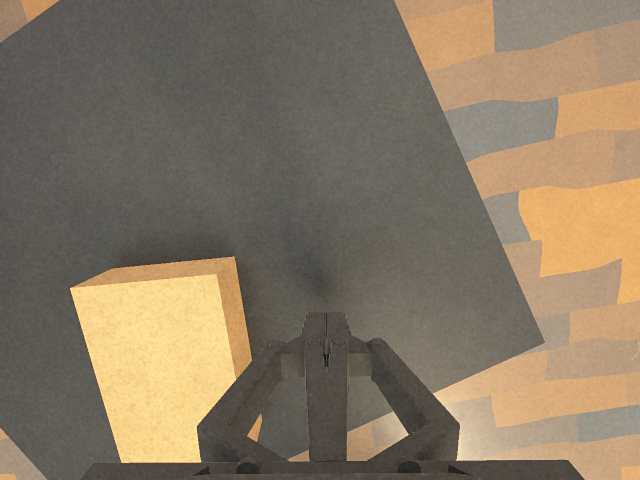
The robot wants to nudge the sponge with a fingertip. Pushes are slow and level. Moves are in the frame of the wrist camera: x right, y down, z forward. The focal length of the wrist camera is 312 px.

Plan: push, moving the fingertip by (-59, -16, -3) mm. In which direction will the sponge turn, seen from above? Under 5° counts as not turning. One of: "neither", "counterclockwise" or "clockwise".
counterclockwise

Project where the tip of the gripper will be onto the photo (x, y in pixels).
(204, 289)

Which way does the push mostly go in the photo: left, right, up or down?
left

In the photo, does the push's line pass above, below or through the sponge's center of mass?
Above it

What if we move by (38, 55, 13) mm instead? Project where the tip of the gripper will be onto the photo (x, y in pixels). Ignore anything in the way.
(395, 417)
